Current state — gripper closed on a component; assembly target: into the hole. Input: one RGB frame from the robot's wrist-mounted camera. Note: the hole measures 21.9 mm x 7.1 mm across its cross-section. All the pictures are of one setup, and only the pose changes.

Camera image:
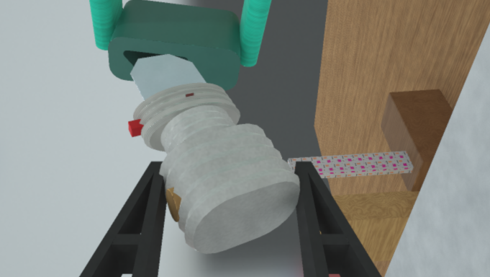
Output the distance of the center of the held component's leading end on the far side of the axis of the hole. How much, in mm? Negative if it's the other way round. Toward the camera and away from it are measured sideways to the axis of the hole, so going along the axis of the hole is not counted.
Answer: -7

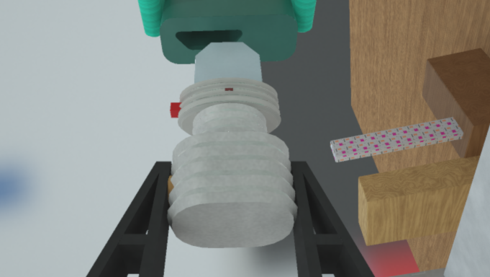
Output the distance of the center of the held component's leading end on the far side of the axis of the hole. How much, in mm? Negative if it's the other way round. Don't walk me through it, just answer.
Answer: -1
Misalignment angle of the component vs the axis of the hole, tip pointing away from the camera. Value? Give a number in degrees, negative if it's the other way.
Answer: -4
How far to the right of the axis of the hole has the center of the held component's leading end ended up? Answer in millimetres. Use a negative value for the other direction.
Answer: 6

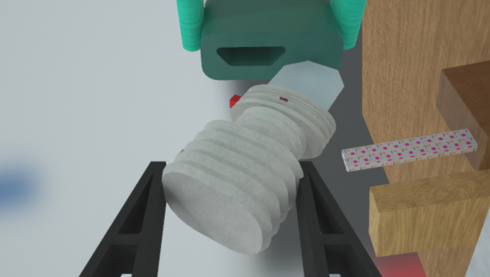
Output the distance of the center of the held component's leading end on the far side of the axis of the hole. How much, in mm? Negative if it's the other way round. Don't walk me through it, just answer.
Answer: 7
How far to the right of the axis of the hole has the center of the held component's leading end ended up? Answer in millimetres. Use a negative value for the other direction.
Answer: 21
